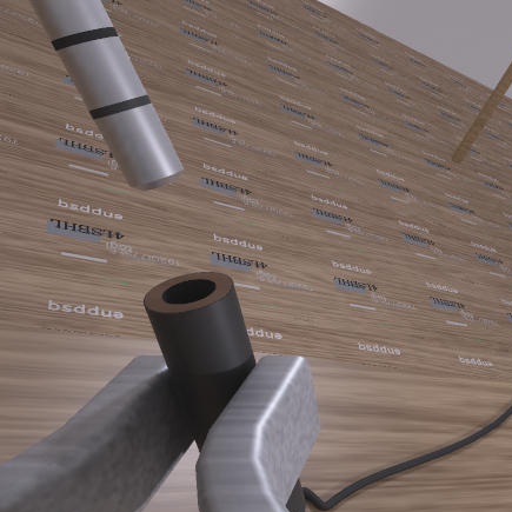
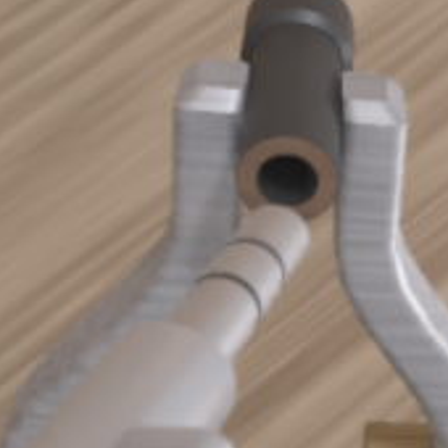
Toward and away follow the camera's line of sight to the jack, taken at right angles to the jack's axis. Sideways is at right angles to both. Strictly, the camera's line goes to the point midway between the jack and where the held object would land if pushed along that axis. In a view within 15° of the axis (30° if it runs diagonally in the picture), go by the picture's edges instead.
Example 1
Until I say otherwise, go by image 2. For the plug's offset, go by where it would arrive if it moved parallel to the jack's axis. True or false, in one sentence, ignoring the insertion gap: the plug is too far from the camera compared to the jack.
False, it is not too far from the camera.
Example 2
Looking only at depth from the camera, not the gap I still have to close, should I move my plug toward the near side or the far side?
Toward the far side.
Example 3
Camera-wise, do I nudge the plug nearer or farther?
farther
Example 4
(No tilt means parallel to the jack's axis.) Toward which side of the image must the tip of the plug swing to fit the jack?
Left
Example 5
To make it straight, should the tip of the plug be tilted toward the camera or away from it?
The tip should be tilted 5° toward the camera.
